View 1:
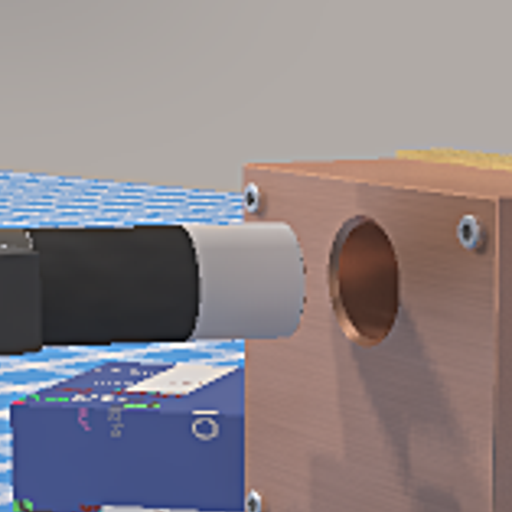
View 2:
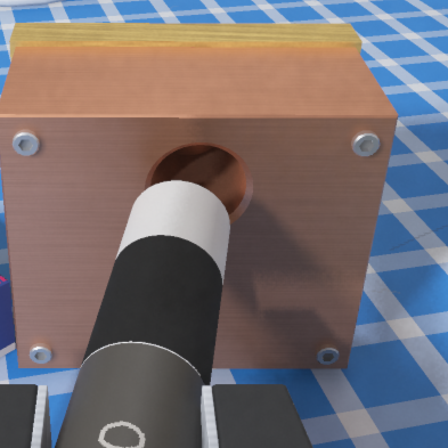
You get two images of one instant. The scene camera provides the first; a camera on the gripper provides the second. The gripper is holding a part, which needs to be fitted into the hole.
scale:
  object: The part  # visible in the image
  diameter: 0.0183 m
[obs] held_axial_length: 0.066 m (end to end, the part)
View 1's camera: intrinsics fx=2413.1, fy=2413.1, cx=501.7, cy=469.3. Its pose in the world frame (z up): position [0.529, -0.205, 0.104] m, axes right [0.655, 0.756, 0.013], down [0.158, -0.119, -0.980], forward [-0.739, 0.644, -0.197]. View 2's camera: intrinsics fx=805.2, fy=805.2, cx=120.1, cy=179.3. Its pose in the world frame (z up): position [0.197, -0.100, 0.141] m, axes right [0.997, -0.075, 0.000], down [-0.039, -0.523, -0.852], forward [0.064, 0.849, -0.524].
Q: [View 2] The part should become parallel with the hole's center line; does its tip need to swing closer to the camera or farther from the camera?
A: Closer
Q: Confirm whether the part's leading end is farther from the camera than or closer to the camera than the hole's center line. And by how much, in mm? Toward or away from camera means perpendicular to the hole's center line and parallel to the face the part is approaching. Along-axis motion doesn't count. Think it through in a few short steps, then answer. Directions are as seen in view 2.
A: View 2: tip at (179, 222), hole at (198, 189)
View 1: tip at (286, 280), hole at (363, 281)
Let g be the gap along the axis, d the offset away from view 2's camera, and s the offset to the right in view 2
s ≈ -4.3 mm
In view 2 it looks 5.4 mm out along the axis: 0.54 g + 0.84 d + 0.02 s = 5.4
In view 1 it looks 12.3 mm out along the axis: 0.84 g - 0.54 s = 12.3
Solving: g = 11.9 mm, d = -1.1 mm
Answer: 1.1 mm closer
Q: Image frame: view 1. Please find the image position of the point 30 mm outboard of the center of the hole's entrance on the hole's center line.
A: (199, 293)
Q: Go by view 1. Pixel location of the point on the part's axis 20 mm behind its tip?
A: (165, 283)
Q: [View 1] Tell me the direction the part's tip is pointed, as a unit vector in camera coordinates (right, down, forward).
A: [0.90, -0.06, 0.43]
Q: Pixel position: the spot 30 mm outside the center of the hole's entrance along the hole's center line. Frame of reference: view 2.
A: (213, 287)
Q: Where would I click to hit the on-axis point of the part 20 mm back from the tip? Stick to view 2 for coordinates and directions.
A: (164, 290)
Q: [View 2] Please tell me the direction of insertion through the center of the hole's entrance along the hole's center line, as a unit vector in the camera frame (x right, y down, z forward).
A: [0.00, -0.52, 0.85]
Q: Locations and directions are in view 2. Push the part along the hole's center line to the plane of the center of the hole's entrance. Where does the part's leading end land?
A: (176, 188)
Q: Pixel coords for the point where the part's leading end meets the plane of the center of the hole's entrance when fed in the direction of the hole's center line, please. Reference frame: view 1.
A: (348, 276)
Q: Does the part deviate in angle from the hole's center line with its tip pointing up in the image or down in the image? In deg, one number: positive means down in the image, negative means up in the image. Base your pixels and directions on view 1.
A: 2
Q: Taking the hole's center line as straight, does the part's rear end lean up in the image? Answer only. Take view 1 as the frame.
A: Yes
